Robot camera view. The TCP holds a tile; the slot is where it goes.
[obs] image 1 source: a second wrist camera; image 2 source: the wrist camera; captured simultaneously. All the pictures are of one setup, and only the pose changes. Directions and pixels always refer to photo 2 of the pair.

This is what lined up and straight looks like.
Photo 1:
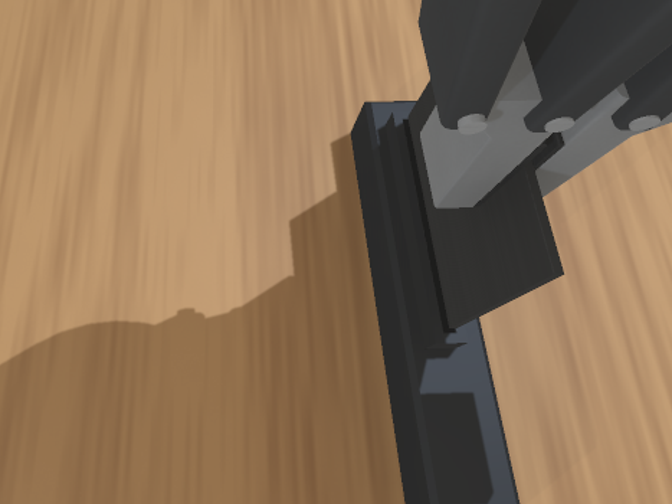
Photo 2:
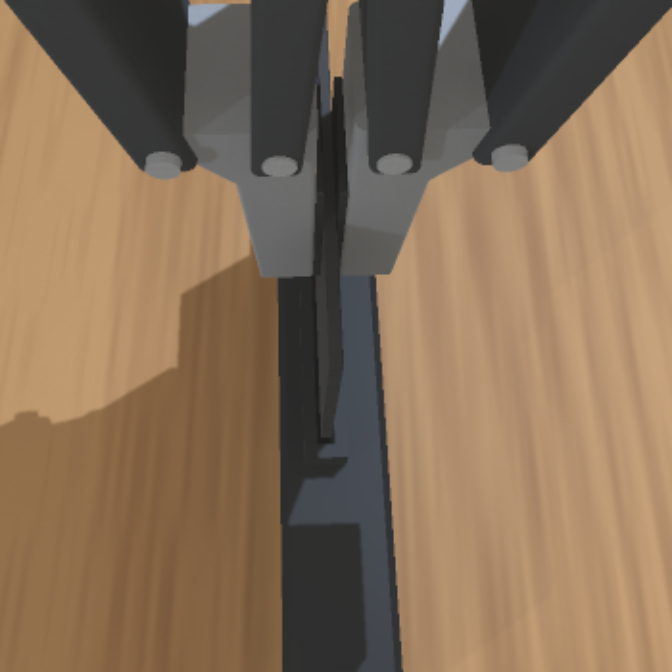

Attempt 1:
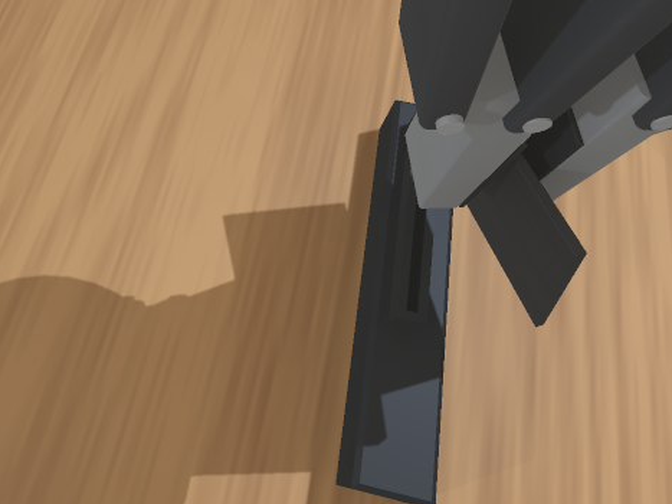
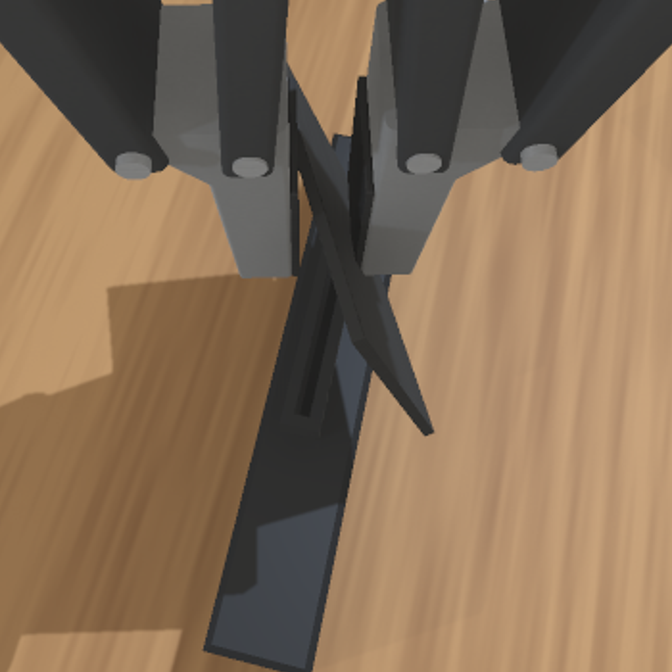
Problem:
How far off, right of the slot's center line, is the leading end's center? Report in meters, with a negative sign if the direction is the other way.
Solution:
0.0113
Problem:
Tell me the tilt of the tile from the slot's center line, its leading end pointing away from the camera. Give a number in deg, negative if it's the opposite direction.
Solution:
0
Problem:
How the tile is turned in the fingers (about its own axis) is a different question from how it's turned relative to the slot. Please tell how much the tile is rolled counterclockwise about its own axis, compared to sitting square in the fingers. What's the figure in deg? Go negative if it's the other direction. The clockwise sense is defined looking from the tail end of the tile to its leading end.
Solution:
13
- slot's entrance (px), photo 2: (333, 279)
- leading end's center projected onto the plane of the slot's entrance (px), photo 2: (374, 316)
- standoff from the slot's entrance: 0.0177 m

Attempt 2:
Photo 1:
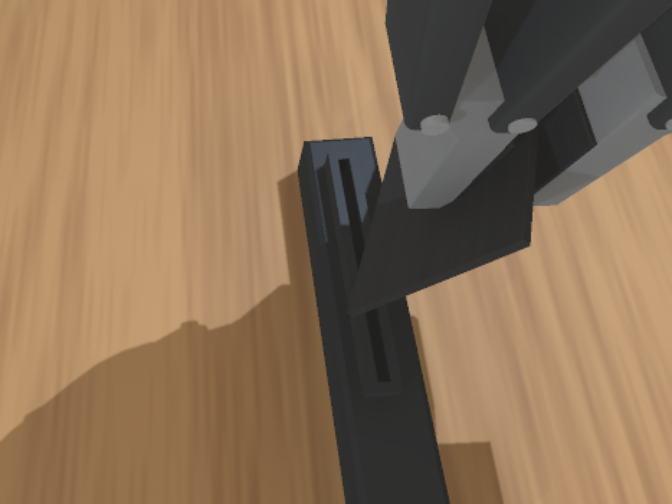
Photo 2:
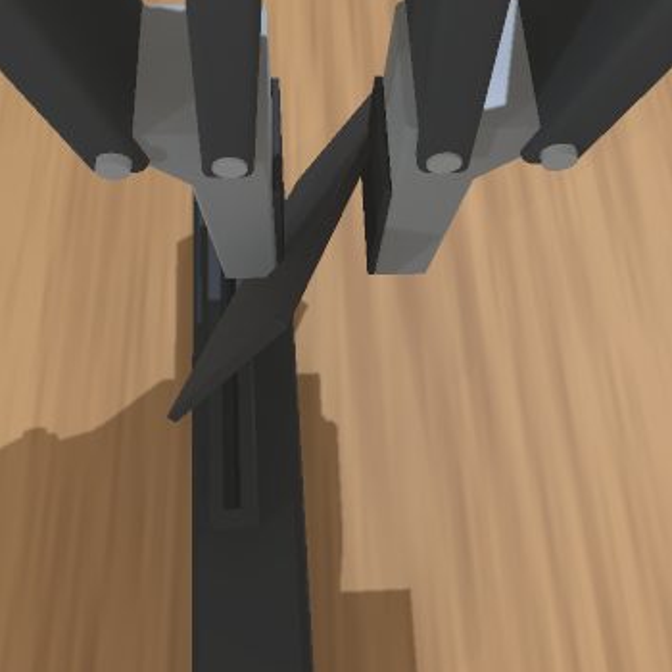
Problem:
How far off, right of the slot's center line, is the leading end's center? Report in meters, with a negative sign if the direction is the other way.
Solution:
0.0067
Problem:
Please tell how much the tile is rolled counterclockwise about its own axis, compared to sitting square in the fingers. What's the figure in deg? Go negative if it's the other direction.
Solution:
-26
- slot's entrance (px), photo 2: (229, 347)
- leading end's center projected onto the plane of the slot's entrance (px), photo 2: (246, 303)
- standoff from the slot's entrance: 0.0086 m
